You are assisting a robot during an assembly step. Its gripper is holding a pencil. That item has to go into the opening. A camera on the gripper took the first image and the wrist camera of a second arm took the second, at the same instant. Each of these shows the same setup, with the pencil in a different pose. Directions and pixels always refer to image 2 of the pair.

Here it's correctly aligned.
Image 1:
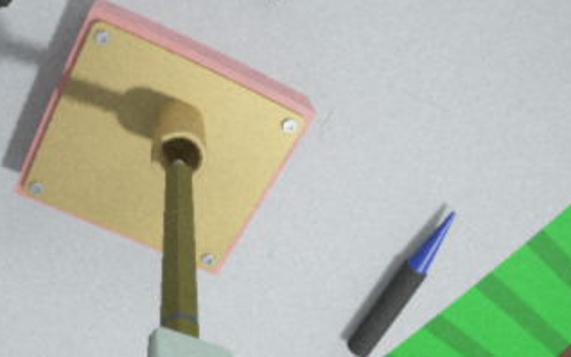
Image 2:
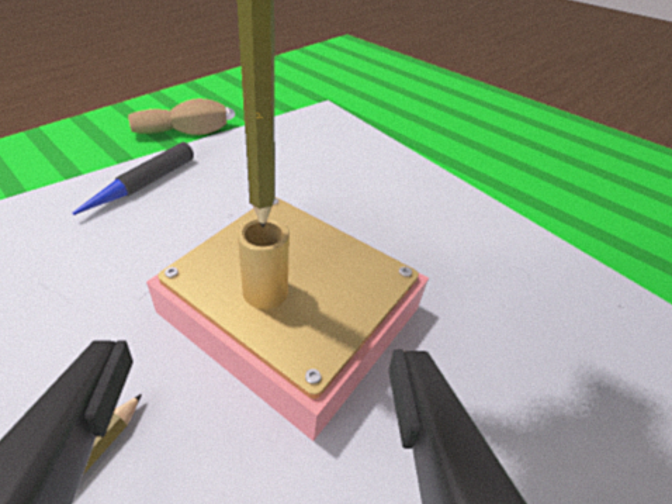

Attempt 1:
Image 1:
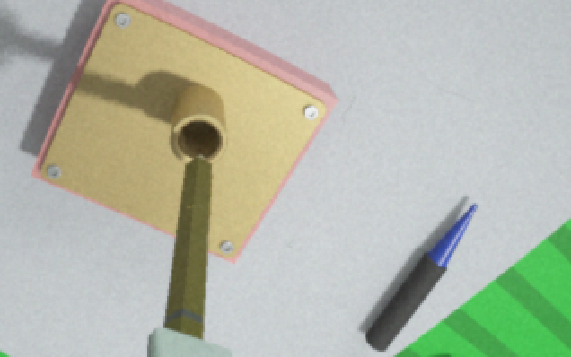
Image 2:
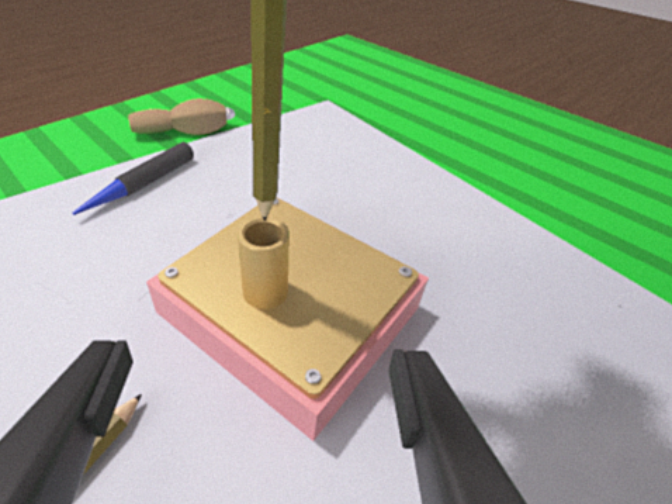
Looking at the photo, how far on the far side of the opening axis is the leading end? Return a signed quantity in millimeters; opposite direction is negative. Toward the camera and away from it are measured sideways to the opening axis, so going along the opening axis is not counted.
+4.4
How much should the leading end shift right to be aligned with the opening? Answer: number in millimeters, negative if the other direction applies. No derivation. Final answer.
-0.7
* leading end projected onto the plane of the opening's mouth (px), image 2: [265, 224]

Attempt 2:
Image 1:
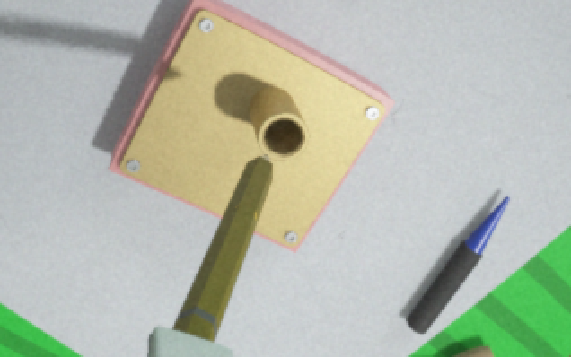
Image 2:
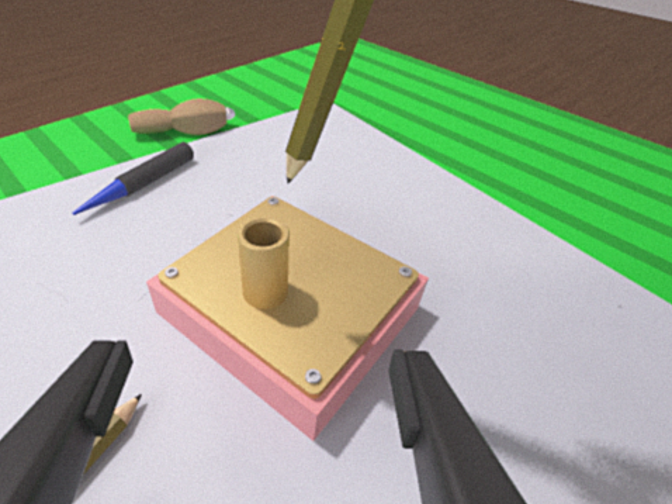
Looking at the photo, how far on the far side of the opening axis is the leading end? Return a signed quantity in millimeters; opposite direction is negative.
-6.1
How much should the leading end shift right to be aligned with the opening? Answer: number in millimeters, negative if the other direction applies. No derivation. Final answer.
-8.8
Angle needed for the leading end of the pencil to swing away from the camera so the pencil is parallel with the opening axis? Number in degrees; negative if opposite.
-3
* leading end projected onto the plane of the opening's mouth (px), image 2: [286, 242]

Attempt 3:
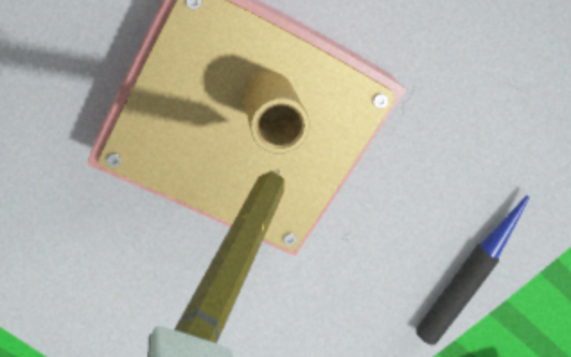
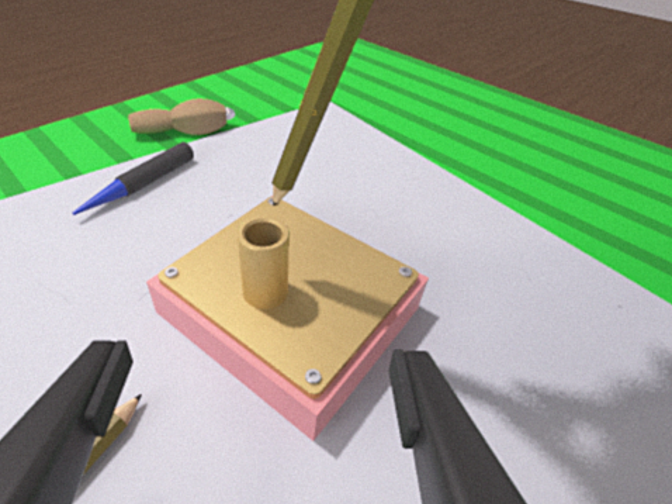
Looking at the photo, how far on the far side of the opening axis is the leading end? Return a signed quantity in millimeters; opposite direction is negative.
+15.3
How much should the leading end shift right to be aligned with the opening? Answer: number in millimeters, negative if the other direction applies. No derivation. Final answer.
-4.4
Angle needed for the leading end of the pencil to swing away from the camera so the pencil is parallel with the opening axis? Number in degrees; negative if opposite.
-6
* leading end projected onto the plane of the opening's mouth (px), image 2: [274, 207]
